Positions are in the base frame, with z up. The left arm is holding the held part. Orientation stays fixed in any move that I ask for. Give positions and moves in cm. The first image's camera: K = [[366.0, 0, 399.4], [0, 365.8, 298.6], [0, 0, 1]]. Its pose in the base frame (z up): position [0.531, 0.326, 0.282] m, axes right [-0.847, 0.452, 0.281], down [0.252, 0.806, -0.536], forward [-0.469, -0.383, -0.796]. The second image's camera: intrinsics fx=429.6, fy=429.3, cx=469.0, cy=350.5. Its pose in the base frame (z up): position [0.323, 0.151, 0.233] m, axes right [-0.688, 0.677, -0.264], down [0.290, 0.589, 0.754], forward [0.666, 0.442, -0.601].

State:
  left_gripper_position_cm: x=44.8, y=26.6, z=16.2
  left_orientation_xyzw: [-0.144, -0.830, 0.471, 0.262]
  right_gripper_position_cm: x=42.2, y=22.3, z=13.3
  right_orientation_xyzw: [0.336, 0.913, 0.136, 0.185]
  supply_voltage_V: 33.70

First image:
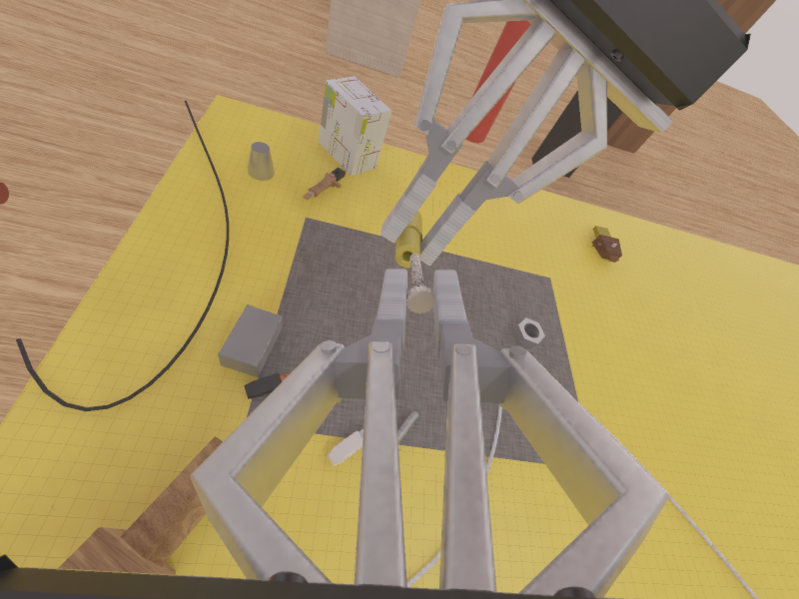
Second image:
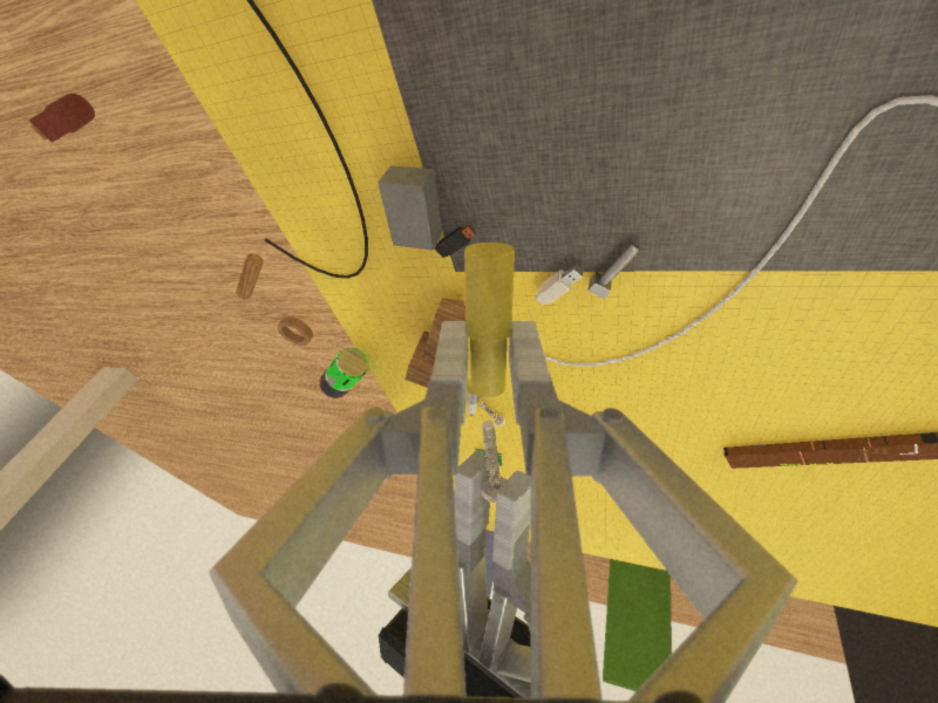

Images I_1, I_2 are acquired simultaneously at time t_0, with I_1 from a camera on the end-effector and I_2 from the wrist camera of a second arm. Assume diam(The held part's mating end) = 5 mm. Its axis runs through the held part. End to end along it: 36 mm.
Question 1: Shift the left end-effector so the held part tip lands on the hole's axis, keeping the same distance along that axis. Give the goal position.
x=45.1, y=26.7, z=15.6
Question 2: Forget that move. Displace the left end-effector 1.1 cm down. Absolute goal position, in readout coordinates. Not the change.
x=44.8, y=26.6, z=15.1
